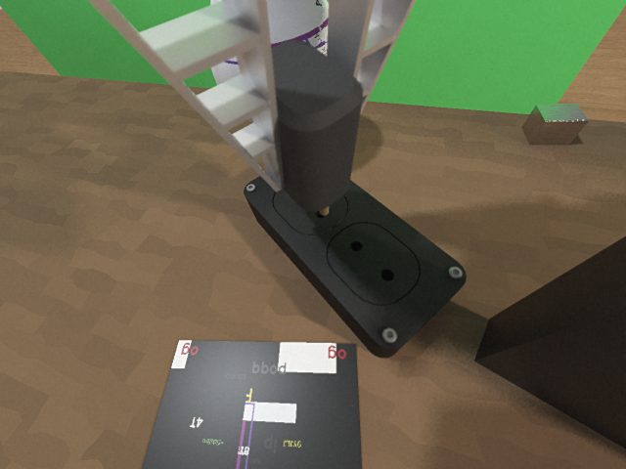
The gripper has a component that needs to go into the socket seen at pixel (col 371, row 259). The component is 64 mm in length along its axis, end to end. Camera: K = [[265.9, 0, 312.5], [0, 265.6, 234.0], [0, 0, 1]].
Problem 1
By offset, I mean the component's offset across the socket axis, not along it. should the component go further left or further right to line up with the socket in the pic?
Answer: further right

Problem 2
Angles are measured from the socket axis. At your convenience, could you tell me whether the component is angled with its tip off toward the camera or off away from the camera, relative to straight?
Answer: Away

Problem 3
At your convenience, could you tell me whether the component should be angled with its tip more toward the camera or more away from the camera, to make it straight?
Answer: Toward

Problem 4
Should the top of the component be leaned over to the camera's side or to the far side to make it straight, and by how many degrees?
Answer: To the far side, 10 degrees.

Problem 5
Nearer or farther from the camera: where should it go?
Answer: nearer

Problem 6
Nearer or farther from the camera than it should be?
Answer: farther

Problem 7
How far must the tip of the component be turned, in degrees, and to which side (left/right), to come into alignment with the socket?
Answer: 4 degrees, right

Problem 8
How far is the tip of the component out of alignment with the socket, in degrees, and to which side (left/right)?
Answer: 4 degrees, left
